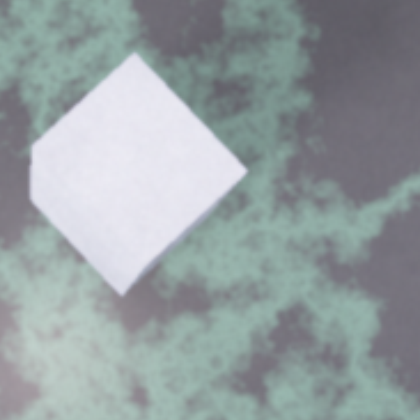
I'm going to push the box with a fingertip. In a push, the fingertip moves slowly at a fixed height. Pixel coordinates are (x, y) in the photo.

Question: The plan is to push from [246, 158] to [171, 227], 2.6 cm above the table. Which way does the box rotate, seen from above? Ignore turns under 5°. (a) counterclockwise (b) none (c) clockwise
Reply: c
